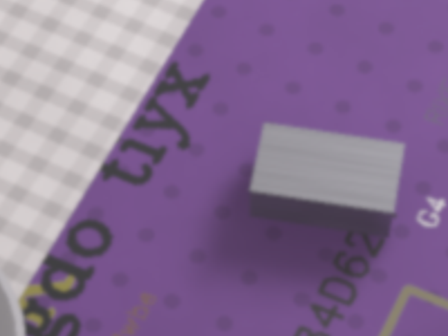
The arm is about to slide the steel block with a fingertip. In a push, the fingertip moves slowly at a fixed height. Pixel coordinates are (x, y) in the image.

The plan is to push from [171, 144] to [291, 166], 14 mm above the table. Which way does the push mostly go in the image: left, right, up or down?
right

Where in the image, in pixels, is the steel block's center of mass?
[326, 180]

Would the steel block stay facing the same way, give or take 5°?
Yes
